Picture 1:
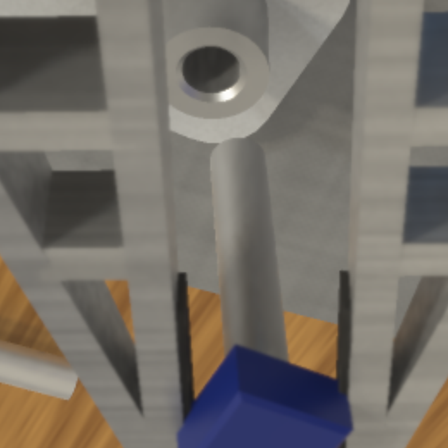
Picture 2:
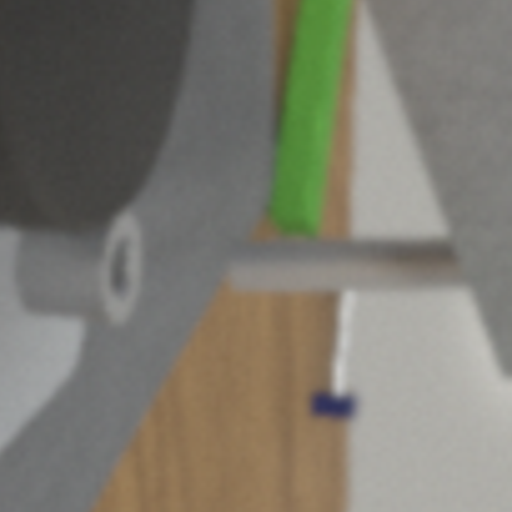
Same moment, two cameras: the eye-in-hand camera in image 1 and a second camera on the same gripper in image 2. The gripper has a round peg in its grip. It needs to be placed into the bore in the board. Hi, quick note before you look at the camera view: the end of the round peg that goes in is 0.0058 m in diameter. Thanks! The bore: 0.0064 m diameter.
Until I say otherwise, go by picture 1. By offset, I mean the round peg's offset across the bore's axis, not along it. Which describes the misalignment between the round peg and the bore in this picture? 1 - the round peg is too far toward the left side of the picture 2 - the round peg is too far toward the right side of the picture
2
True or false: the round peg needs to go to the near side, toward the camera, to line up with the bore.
True
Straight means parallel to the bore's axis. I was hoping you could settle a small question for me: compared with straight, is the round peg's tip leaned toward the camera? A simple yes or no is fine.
No
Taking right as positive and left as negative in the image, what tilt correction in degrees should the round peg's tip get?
3°
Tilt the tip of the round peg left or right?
Right
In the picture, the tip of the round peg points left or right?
left
